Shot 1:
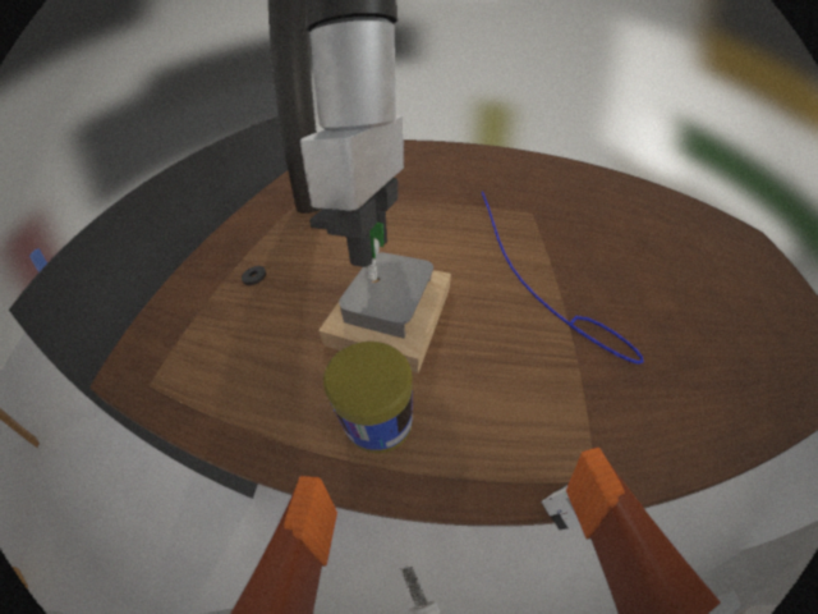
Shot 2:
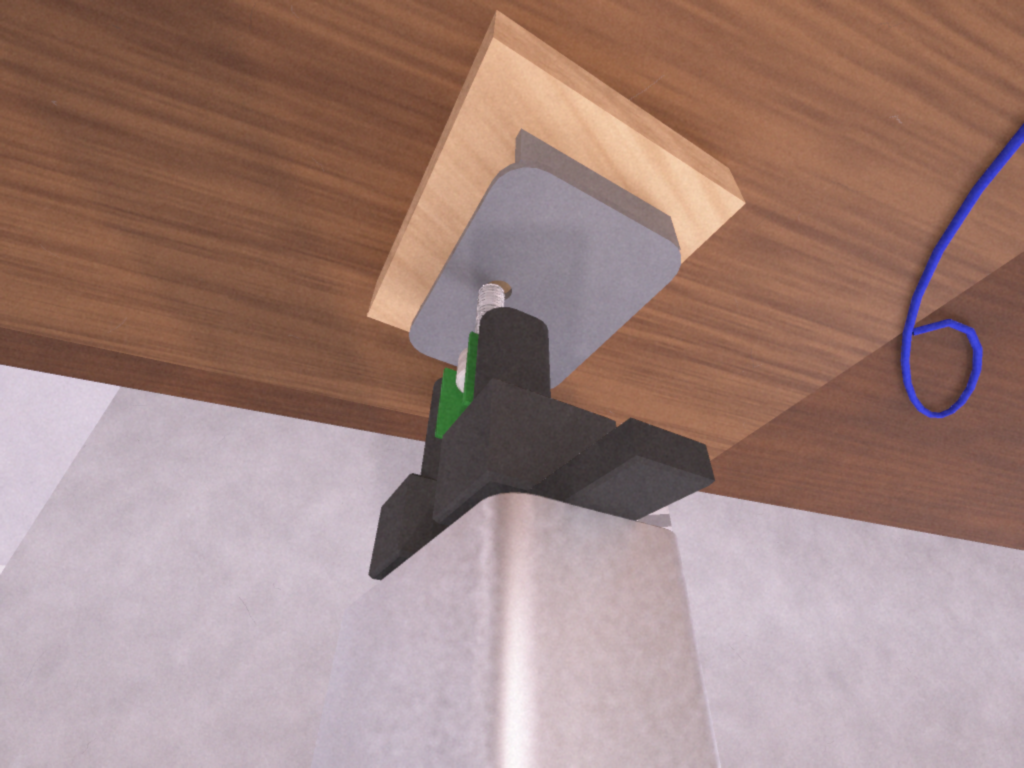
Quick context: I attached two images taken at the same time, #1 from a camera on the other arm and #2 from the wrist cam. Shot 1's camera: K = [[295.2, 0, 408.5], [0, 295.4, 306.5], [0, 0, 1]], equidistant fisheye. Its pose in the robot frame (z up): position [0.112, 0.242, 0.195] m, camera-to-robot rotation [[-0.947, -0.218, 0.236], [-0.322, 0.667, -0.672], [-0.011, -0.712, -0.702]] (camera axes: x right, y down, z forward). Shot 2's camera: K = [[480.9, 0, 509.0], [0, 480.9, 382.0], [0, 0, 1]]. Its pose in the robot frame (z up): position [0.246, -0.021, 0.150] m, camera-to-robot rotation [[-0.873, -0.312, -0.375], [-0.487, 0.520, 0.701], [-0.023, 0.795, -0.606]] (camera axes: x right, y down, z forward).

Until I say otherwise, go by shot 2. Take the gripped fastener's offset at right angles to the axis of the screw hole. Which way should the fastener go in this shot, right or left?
It should go right.
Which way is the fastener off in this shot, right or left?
It's off to the left.
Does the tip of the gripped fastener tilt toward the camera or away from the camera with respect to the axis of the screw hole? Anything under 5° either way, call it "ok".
ok
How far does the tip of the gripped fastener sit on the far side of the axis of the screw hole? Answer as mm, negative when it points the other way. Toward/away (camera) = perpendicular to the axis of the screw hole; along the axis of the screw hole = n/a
-1
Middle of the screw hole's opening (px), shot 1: (375, 279)
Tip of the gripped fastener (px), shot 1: (372, 278)
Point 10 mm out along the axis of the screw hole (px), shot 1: (374, 270)
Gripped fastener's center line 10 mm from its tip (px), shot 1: (371, 268)
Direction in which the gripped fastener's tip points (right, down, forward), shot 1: [0.01, 0.71, 0.70]
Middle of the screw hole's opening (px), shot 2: (498, 290)
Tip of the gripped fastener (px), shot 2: (491, 292)
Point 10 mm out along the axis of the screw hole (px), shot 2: (496, 314)
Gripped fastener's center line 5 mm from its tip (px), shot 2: (490, 304)
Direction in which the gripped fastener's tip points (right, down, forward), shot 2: [0.02, -0.80, 0.61]
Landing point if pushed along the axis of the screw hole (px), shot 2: (491, 289)
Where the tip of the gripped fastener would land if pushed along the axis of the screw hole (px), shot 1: (372, 279)
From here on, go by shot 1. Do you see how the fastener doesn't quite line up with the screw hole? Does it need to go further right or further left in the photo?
It needs to go further right.
